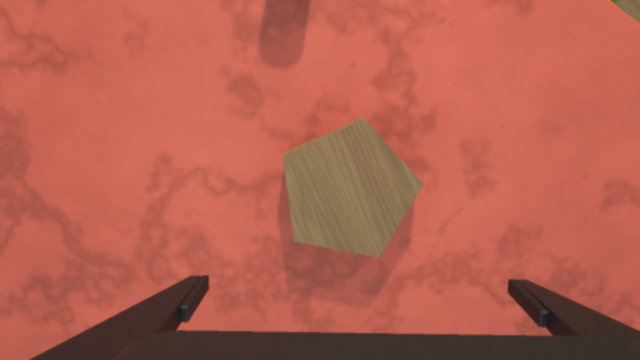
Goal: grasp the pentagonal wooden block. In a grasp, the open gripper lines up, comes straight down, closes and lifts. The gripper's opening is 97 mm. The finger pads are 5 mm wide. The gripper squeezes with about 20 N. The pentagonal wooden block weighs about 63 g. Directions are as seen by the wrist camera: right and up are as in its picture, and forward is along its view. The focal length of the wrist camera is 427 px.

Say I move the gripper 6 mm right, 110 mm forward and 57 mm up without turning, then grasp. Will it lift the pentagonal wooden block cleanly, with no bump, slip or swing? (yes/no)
no

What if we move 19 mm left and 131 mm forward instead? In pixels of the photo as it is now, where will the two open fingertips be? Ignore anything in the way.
[233, 232] and [386, 234]

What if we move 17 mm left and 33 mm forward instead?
[189, 262] and [429, 264]

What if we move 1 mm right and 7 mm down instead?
[213, 301] and [511, 305]

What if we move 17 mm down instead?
[209, 333] and [507, 337]

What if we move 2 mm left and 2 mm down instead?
[203, 287] and [501, 291]

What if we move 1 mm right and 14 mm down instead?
[211, 323] and [509, 327]

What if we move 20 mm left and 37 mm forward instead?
[184, 260] and [419, 263]
